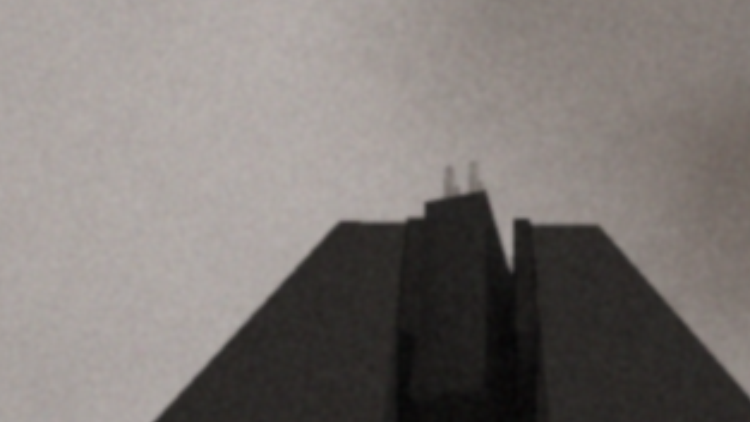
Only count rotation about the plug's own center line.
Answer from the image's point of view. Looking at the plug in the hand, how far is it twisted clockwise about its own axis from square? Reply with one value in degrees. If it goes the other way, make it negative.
-15
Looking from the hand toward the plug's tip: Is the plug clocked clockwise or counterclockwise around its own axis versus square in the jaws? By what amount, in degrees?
15 degrees counterclockwise
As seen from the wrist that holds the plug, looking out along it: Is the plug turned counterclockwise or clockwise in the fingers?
Counterclockwise
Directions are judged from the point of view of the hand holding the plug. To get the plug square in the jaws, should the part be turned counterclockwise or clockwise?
Clockwise
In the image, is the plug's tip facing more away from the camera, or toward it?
Away
